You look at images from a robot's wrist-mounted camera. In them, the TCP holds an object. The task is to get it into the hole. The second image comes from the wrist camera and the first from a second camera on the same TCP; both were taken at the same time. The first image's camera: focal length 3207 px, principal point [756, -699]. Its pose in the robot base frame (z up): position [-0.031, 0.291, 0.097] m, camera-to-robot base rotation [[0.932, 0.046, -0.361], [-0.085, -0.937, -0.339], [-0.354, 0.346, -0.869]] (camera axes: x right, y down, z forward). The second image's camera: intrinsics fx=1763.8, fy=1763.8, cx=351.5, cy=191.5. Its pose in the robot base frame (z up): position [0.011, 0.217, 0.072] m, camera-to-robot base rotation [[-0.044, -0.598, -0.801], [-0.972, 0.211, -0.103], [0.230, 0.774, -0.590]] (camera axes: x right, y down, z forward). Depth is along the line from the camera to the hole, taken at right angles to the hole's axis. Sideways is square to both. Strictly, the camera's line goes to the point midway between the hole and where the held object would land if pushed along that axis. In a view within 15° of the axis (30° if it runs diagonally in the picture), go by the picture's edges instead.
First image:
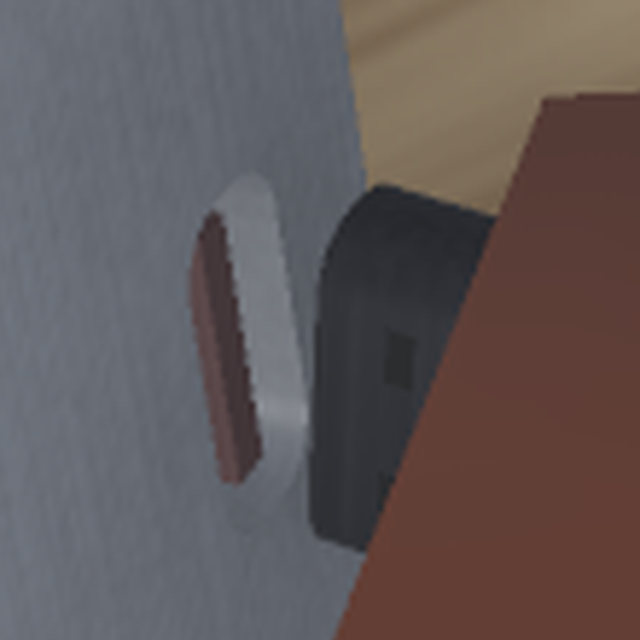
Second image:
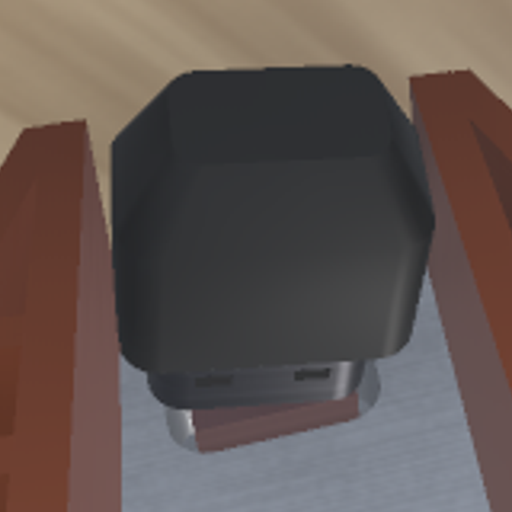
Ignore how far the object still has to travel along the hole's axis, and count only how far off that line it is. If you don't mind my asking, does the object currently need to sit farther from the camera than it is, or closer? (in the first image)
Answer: farther
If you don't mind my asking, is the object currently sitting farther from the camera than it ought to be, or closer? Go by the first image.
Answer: closer
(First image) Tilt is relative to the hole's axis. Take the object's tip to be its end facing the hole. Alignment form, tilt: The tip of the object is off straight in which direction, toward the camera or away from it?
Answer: The tip is off straight by 5° toward the camera.
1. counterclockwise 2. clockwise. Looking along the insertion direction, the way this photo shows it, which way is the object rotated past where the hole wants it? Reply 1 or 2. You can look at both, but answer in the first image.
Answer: 2
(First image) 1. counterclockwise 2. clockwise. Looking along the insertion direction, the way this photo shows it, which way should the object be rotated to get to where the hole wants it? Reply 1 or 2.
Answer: 1
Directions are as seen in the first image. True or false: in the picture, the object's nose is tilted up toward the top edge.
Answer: True
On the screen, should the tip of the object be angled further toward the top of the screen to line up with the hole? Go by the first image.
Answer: No
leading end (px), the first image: [347, 359]
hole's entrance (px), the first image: [250, 353]
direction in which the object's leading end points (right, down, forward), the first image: [-0.93, -0.18, 0.31]
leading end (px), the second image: [255, 367]
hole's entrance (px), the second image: [272, 395]
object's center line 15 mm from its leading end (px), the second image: [268, 229]
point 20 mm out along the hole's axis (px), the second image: [244, 222]
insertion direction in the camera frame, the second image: [0.04, 0.60, 0.80]
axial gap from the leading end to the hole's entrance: 4.5 mm
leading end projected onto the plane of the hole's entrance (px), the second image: [261, 402]
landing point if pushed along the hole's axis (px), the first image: [243, 340]
